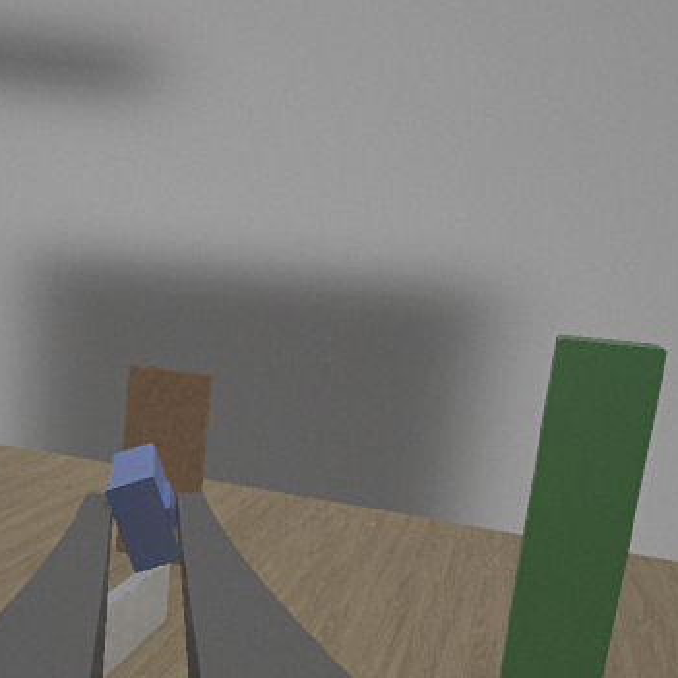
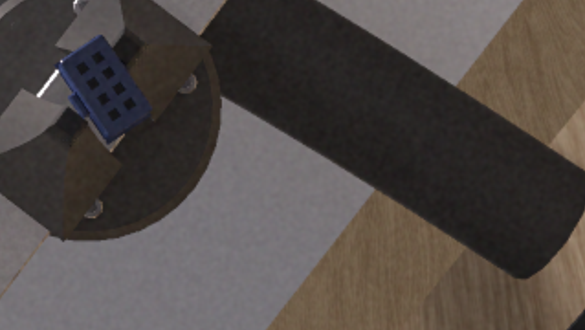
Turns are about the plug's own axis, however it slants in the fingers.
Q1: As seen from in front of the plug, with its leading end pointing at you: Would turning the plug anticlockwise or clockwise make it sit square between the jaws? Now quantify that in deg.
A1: 19 deg anticlockwise
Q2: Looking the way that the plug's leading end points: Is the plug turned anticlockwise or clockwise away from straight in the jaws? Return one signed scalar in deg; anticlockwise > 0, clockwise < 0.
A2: 19
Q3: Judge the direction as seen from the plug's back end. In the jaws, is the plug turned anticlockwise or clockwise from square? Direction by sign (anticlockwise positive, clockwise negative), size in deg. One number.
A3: 19
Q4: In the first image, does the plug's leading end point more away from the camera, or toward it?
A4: Away
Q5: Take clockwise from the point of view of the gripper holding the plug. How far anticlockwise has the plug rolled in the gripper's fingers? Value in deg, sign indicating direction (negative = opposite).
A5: 19
